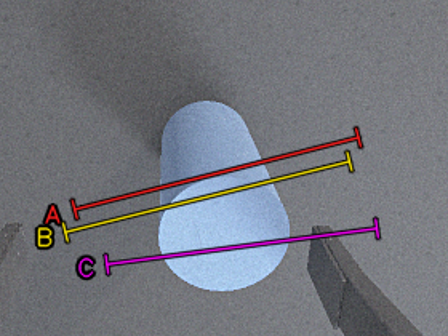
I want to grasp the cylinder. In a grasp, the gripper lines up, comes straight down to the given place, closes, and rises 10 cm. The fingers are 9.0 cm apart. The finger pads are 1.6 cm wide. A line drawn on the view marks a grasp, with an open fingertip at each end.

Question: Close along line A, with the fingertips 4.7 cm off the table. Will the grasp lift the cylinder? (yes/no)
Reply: yes
